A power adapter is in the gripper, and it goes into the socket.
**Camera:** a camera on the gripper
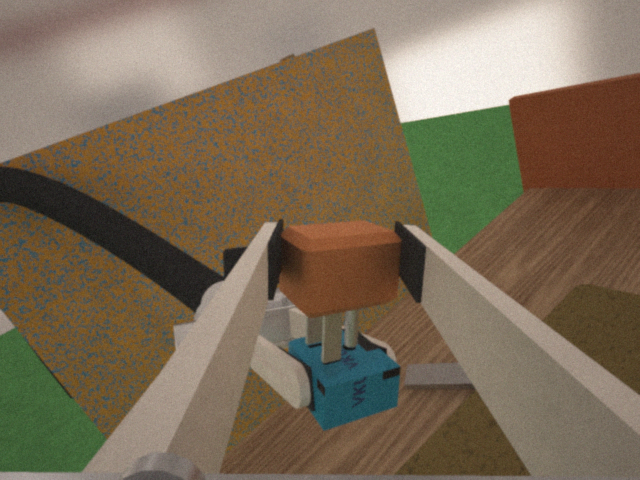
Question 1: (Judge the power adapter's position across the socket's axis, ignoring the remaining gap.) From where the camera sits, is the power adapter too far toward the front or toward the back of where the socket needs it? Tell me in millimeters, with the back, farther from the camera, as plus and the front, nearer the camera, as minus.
-12.5 mm
